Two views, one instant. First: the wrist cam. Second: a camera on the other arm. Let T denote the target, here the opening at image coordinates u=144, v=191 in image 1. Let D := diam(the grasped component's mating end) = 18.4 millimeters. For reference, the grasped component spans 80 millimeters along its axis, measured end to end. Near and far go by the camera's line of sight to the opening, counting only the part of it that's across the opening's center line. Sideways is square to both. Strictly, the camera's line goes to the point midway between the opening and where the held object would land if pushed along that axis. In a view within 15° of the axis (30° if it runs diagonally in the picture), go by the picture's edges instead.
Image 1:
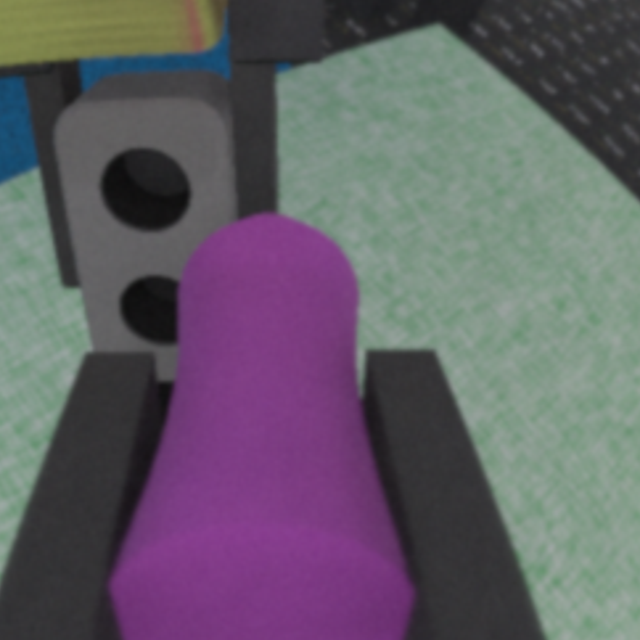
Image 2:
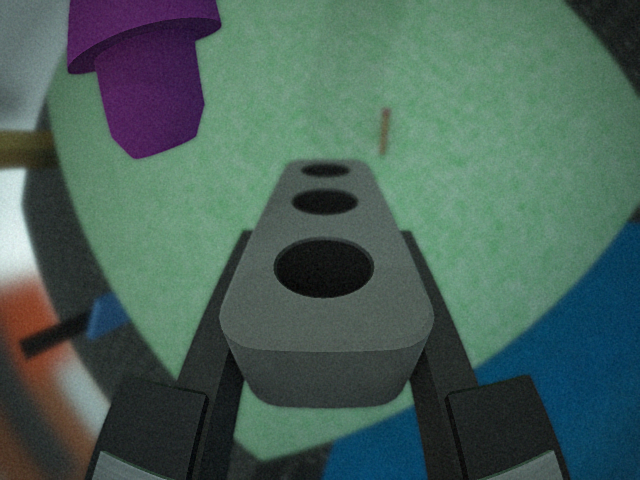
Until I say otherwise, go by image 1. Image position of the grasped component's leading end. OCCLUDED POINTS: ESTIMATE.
[270, 249]
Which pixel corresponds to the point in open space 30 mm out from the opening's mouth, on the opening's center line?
[107, 258]
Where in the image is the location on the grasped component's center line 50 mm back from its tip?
[265, 423]
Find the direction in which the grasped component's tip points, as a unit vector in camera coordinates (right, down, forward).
[0.03, -0.55, 0.84]
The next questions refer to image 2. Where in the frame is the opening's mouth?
[323, 262]
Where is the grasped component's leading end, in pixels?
[164, 145]
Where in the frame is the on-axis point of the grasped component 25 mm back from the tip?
[140, 17]
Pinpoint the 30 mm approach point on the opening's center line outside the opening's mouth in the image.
[323, 107]
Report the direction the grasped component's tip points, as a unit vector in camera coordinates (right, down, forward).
[0.06, 0.81, 0.59]
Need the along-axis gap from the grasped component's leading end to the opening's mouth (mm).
26 mm
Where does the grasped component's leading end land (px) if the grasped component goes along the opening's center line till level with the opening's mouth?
[192, 260]
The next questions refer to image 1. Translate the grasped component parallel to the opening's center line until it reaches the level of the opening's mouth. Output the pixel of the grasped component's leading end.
[279, 192]
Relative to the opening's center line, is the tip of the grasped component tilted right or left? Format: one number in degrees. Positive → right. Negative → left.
-2
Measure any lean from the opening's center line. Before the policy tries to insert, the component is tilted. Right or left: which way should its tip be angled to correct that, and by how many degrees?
Right, 2 degrees
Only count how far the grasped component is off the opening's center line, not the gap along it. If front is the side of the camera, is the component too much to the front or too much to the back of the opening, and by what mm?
Too much to the front, 11 mm.
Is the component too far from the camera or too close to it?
Too close to the camera, by 11 mm.
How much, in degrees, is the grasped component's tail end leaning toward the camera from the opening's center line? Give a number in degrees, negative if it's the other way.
5
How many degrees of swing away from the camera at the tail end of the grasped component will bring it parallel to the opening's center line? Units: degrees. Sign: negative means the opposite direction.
5
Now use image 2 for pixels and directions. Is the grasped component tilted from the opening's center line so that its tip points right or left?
Right
